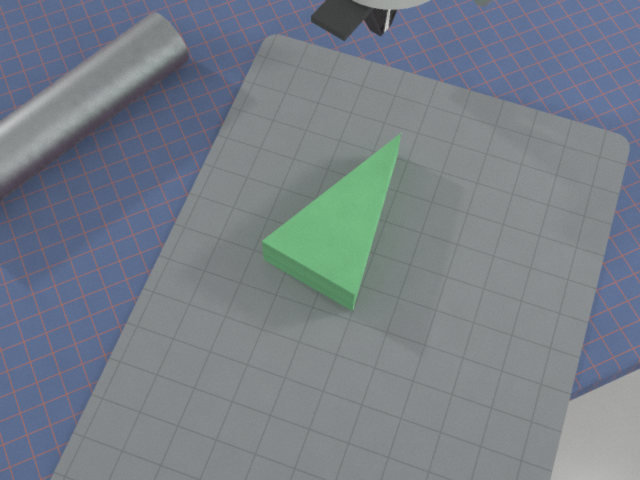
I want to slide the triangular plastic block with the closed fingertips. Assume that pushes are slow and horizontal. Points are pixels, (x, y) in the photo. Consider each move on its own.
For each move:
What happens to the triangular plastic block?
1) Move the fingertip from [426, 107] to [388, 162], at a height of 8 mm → It slides along with almost no turn.
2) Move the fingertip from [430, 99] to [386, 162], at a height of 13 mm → It slides along with almost no turn.
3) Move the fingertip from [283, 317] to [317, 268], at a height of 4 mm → It slides along with almost no turn.
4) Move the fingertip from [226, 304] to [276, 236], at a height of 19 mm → It slides, and turns clockwise by about 15° (seen from above).
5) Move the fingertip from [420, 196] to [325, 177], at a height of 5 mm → It slides, and turns counterclockwise by about 45° (seen from above).
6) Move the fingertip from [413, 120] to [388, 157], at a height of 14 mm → It slides along with almost no turn.
